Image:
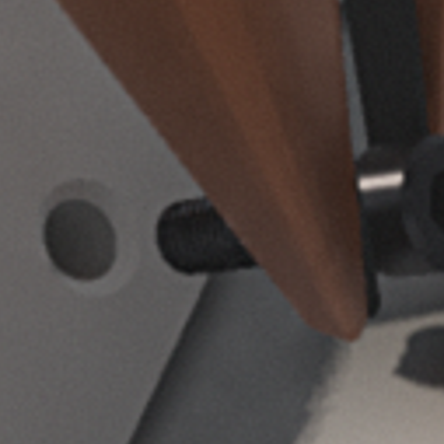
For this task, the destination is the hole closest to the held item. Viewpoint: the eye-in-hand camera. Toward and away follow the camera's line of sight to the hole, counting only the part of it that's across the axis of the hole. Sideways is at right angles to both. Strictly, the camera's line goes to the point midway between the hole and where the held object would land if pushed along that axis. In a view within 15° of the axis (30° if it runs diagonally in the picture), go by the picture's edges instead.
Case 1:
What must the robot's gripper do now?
Swing the held item's rear end 4 degrees up in the image and 4 degrees closer to the camera, pivoting on its leading end. Shift the held item 2.0 mm up in the image and 2.0 mm closer to the camera. Then guide it straight in.
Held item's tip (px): x=183, y=238
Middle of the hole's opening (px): x=89, y=237
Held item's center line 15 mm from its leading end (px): x=312, y=221
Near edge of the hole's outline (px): x=54, y=247
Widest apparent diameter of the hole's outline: 86 px
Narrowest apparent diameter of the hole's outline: 71 px
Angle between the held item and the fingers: 56 degrees
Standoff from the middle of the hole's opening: 10.0 mm
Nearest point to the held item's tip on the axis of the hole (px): x=155, y=219
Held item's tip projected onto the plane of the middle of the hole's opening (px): x=117, y=255
